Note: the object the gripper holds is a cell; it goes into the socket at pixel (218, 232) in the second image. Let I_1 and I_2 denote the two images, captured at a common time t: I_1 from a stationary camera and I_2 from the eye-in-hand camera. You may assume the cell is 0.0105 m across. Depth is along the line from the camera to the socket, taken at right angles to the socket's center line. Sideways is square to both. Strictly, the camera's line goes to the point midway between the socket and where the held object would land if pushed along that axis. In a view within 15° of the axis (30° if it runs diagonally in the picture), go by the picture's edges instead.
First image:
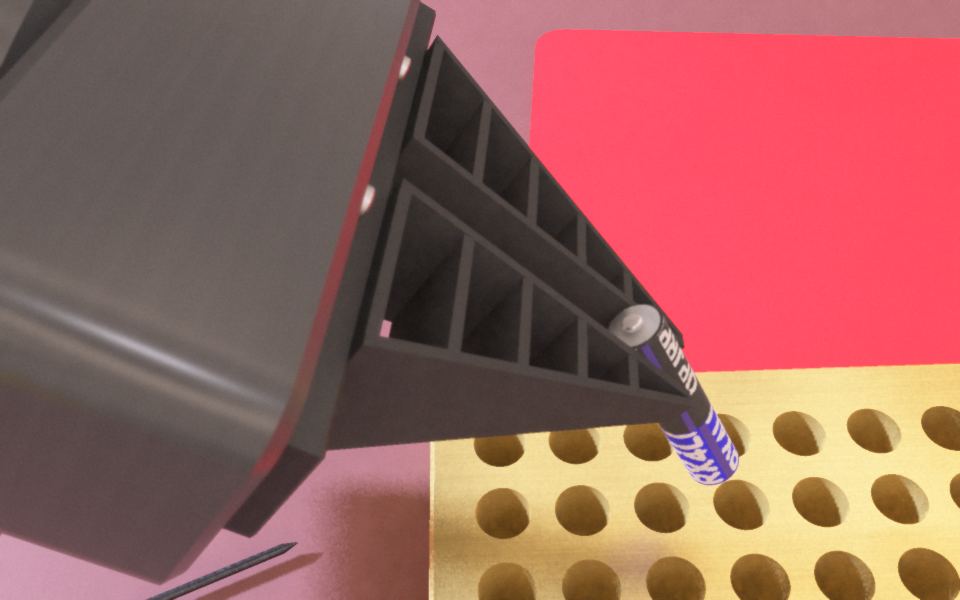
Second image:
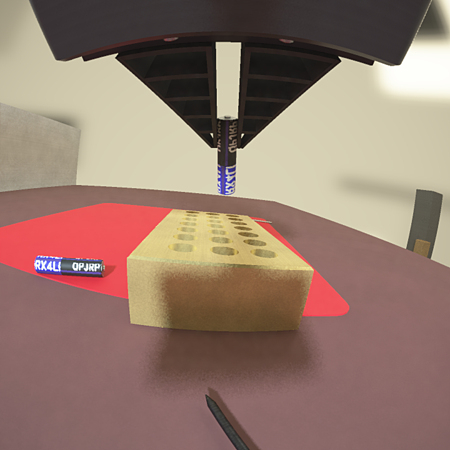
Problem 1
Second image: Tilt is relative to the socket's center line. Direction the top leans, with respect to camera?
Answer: Toward the camera.
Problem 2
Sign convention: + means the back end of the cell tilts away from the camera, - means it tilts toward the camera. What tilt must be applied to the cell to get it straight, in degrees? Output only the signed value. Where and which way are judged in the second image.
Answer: +27.7
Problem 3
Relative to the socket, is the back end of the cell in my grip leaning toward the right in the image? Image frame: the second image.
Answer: No
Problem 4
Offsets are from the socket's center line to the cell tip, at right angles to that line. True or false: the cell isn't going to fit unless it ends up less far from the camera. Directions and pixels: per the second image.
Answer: True
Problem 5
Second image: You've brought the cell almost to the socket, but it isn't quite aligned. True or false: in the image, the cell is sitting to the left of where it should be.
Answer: False
